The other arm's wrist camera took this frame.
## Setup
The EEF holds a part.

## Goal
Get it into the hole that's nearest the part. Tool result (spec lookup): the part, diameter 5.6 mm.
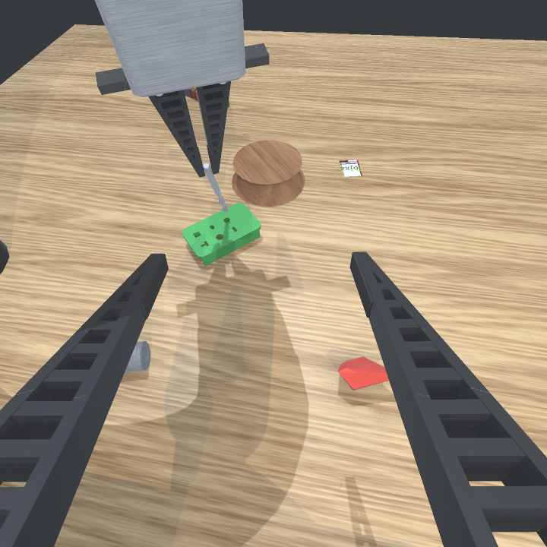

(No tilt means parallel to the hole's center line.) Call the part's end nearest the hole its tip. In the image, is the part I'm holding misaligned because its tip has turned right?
Yes

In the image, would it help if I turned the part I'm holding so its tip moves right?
No

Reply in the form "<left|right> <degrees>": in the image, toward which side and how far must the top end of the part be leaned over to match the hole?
right 7

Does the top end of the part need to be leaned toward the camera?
No

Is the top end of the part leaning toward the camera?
Yes
